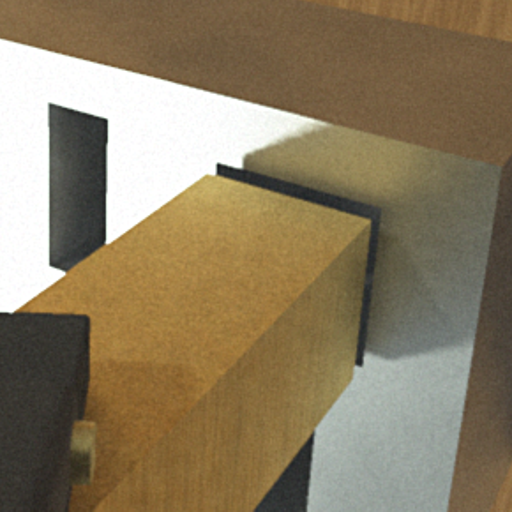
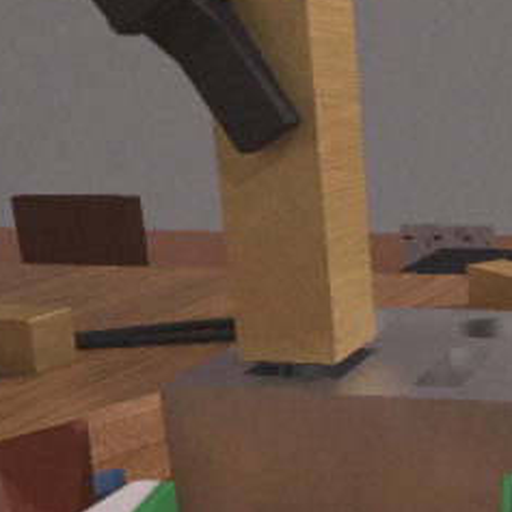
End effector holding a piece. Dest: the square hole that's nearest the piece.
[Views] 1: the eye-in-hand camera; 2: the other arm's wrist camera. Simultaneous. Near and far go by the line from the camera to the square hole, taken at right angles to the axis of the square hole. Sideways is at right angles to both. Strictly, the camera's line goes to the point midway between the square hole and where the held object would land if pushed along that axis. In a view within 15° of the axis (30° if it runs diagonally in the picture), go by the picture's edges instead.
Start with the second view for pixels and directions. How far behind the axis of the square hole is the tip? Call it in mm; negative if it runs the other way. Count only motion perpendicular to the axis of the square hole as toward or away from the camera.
0.1
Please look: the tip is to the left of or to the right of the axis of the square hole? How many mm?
left, 0.2 mm
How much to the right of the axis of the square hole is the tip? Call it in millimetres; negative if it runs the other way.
-0.2
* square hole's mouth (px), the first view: (288, 263)
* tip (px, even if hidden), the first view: (281, 273)
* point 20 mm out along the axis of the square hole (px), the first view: (229, 321)
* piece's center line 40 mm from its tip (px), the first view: (144, 406)
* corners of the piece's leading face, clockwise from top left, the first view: (213, 176), (367, 221), (350, 370), (205, 318)
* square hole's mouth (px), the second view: (312, 361)
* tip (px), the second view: (310, 350)
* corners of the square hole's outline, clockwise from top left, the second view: (239, 374), (288, 345), (378, 348), (339, 378)
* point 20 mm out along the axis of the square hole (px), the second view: (306, 292)
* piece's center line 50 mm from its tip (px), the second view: (294, 171)
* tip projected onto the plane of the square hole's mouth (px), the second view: (311, 361)
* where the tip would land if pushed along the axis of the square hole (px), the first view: (290, 264)
